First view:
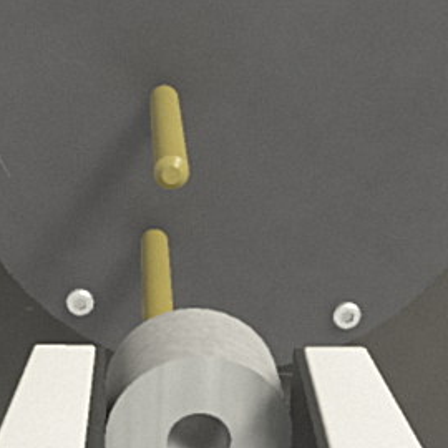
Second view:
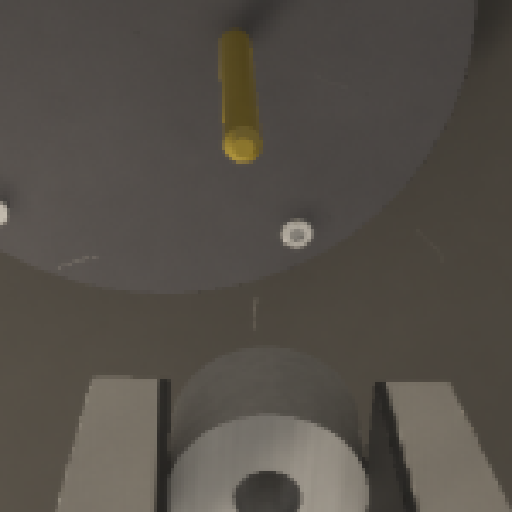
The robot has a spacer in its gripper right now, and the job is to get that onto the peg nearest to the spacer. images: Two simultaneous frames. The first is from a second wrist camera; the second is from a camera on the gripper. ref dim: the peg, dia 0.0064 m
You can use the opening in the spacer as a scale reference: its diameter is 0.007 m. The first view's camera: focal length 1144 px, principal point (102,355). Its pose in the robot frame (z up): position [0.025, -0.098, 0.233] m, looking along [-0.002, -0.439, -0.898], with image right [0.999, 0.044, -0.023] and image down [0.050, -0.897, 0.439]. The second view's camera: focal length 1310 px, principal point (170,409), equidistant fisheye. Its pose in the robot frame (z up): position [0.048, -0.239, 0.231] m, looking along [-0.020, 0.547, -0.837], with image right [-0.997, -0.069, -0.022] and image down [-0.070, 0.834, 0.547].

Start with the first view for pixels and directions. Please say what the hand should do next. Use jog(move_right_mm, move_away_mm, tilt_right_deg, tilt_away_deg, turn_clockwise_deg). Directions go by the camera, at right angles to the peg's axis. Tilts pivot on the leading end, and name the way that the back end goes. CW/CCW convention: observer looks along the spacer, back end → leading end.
jog(0.3, -0.6, -1, 0, 0)
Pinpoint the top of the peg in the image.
(171,175)
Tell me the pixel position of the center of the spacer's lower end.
(190,386)
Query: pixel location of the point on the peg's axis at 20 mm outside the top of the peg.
(175,210)
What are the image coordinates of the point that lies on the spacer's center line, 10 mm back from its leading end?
(196,427)
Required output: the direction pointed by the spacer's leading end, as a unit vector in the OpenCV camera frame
[0.00, -0.43, 0.90]
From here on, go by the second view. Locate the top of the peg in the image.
(243,147)
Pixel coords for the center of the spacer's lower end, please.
(265,425)
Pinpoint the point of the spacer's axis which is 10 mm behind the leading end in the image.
(267,480)
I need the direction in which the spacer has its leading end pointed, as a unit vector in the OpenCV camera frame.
[0.04, -0.56, 0.83]
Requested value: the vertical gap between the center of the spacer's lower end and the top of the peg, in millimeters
82.0 mm
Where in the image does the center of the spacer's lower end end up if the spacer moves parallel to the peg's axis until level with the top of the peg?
(244,144)
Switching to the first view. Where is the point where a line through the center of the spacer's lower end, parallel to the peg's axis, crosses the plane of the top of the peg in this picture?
(170,178)
